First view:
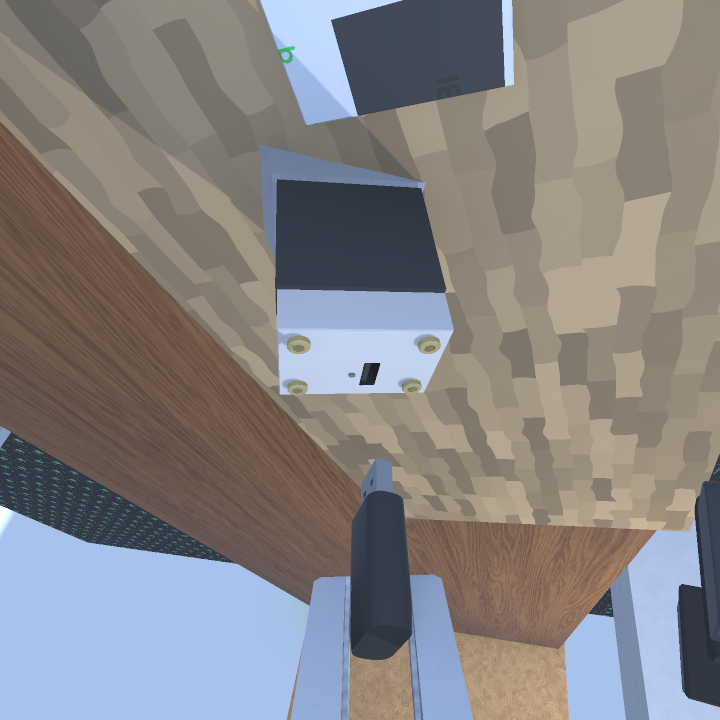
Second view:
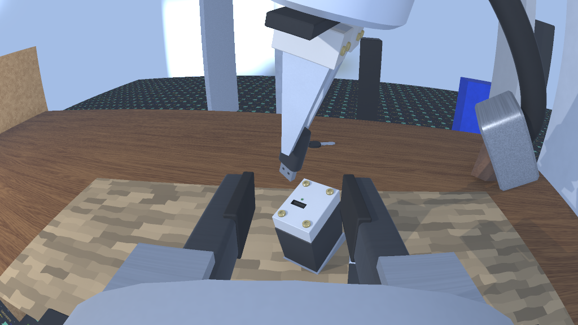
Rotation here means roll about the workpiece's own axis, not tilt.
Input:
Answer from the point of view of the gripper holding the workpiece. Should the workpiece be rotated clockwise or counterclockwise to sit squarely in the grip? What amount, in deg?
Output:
counterclockwise, 21°
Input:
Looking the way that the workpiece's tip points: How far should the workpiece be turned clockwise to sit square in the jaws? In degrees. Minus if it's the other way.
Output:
-21
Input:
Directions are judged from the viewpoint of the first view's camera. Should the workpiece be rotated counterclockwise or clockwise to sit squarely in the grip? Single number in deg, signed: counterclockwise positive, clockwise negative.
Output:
21
